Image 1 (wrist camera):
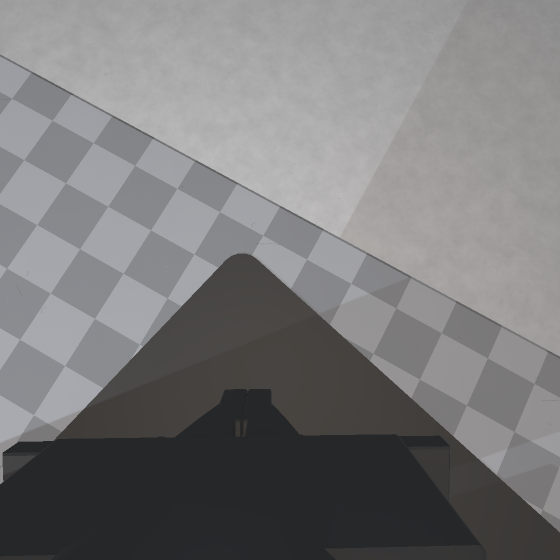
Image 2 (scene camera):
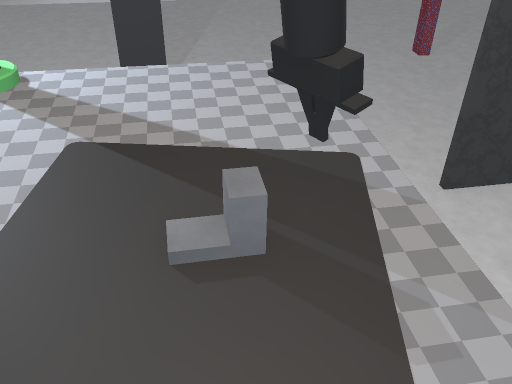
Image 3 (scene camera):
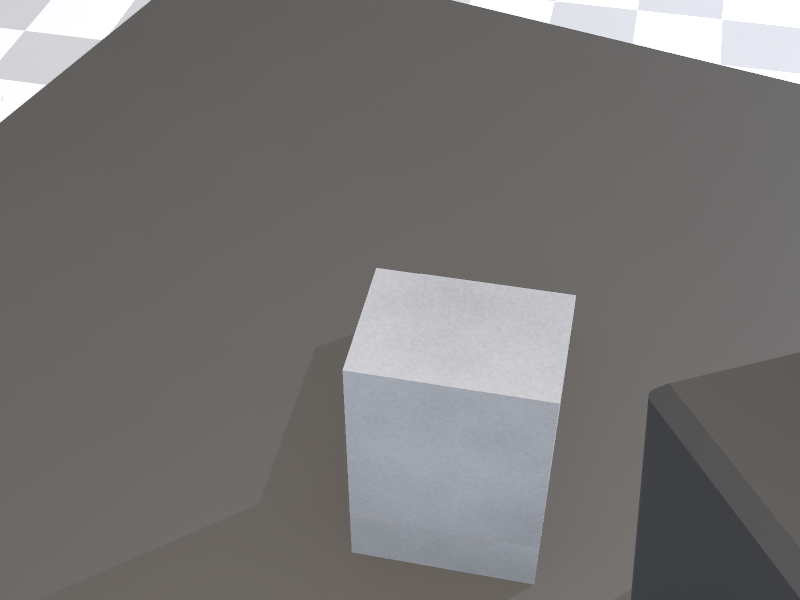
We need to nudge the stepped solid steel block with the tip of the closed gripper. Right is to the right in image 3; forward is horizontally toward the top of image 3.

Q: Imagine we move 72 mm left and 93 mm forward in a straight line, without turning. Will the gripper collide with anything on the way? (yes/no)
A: yes
